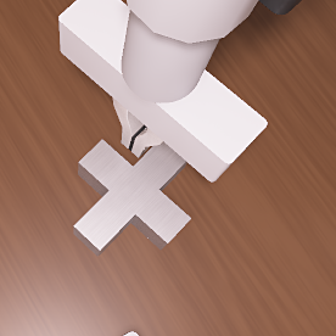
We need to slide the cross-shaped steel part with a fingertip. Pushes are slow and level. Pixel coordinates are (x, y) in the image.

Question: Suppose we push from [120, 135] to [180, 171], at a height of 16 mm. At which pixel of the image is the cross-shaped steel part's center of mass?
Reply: [131, 195]

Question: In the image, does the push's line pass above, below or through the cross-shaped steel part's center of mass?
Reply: Above it

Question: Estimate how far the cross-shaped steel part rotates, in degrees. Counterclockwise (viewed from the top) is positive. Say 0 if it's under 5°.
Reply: -37
